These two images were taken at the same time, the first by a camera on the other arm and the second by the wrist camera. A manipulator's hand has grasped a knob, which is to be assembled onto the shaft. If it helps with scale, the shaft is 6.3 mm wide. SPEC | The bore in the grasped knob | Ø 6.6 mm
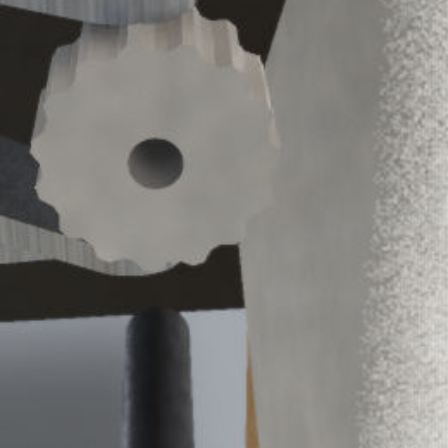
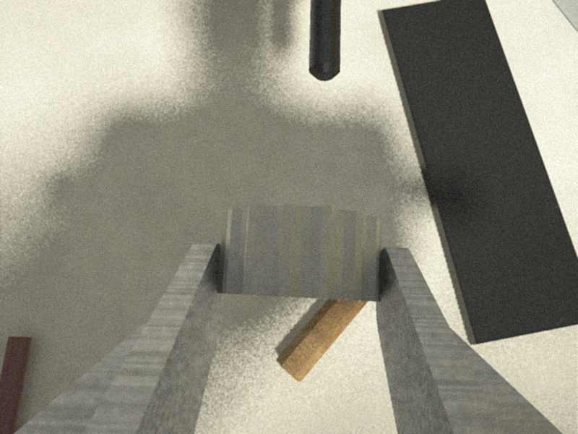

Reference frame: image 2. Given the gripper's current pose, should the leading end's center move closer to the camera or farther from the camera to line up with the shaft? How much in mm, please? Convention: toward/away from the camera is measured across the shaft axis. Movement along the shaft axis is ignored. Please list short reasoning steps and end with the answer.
Image 2: leading end at [302, 220], shaft at [324, 77]
Image 1: leading end at [155, 164], shaft at [157, 326]
Let g be the gap along the axis, d the offset away from image 2's camera, and s the offset to the right in image 2
s ≈ -3.6 mm
In image 2 it looks 25.5 mm out along the axis: 0.89 g + 0.45 d + 0.01 s = 25.5
In image 1 it looks -0.2 mm across the axis (right is positive): 1.0 d - 0.02 s = -0.2
Solving: g = 28.8 mm, d = -0.3 mm
Final answer: 0.3 mm farther
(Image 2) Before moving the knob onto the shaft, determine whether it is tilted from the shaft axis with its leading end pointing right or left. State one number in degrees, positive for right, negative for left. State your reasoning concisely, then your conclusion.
Leading end at [302, 220]
10 mm back along its center line: [299, 273]
If it were straight, that would be at [300, 273]
The difference has a component of 1.3 px left
At about 5.46 px/mm, that's 1.3 / 5.46 = 0.2 mm
Its tail end leans asin(0.2 / 10) = 1° that way, so its leading end points right
Final answer: +1
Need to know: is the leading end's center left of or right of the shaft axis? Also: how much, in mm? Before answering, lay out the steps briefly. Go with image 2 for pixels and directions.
Leading end at [302, 220], shaft at [324, 77]
Gap along the axis ≈ 28.8 mm
Pushed straight on, it lands at [306, 76]
Its miss has a component of 18.3 px left
Scale that way ≈ 5.06 px/mm
Offset = 18.3 / 5.06 = 3.6 mm
Final answer: 3.6 mm left
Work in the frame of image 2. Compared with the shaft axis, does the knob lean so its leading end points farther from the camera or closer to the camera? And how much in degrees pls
0 degrees
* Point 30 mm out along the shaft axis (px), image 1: [157, 187]
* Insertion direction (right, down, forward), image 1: [0.00, 0.61, -0.79]
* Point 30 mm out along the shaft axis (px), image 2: [321, 227]
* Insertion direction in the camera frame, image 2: [0.03, -0.99, 0.17]
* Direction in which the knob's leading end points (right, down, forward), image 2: [0.05, -0.98, 0.17]
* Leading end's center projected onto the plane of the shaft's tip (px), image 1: [155, 294]
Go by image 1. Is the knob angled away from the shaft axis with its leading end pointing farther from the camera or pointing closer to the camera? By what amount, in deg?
1 degree farther
